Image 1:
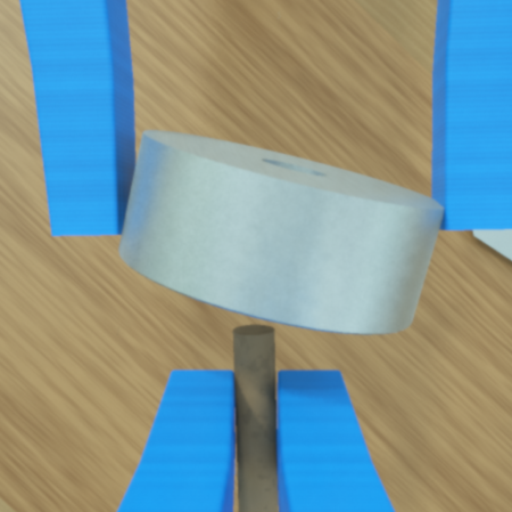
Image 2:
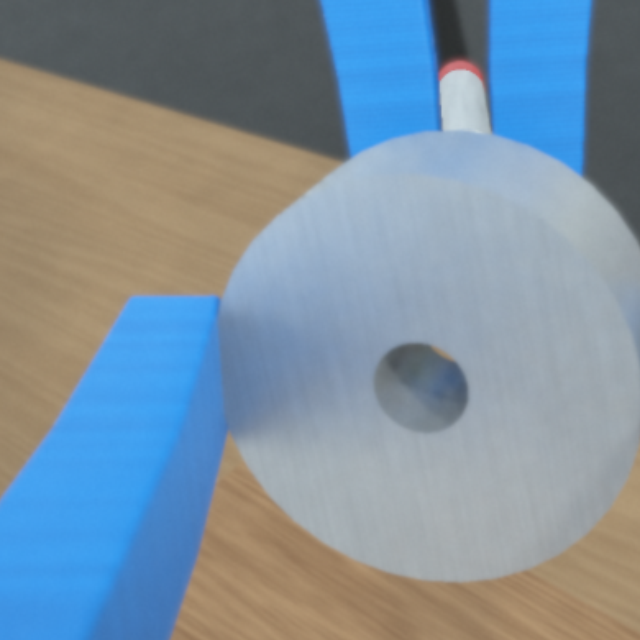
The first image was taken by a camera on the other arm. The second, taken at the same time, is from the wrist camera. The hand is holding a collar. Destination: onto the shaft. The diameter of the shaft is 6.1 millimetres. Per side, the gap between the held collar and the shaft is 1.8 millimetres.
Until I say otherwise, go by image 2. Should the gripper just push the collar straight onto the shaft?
No. Tilt the collar's rear end 15° right, pivoting on its leading end. Shift the collar 1.9 mm right and 1.6 mm to the near side. Then slide it straight on.
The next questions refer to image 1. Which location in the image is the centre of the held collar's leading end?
(265, 283)
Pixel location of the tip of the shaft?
(253, 329)
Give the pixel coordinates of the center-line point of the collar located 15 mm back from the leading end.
(291, 182)
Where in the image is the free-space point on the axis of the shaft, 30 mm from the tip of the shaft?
(248, 119)
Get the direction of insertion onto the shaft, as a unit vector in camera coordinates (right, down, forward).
[0.02, 0.97, 0.24]
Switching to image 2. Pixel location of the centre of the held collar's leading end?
(462, 322)
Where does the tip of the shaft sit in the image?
(477, 287)
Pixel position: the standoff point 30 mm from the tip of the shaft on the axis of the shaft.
(487, 401)
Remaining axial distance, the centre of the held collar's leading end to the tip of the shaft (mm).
6.6 mm
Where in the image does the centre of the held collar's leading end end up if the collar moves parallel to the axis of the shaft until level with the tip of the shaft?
(461, 301)
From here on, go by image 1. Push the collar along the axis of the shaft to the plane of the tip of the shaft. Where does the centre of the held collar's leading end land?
(266, 326)
